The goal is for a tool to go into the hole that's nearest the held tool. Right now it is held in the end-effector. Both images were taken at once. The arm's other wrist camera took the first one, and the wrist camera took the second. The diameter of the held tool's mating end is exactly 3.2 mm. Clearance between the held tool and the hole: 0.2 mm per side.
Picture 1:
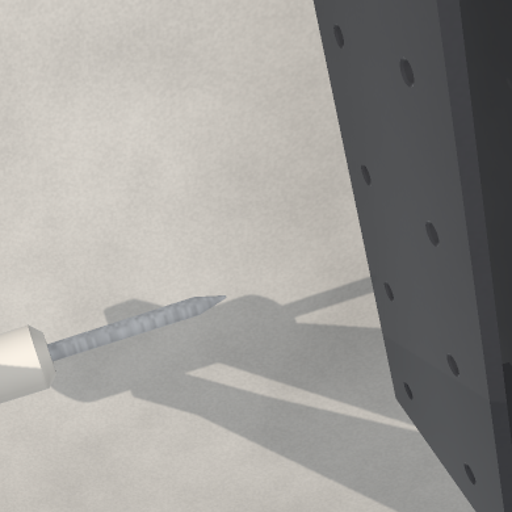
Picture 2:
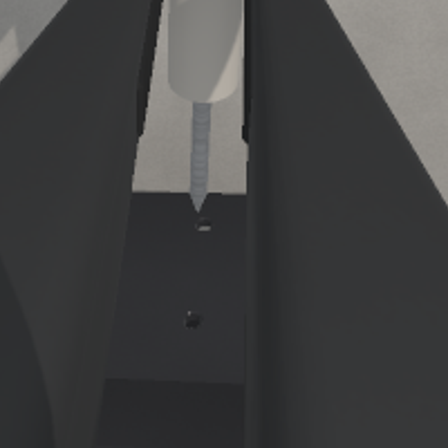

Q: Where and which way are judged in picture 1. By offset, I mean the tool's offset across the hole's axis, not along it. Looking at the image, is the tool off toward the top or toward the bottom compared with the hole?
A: It's off toward the top of the image.
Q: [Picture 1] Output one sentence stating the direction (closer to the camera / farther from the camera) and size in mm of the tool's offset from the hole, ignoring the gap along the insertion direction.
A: The tool is 4.1 mm closer to the camera.
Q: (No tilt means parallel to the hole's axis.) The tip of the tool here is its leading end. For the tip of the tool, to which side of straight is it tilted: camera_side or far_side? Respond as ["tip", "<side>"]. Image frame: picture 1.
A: ["tip", "far_side"]
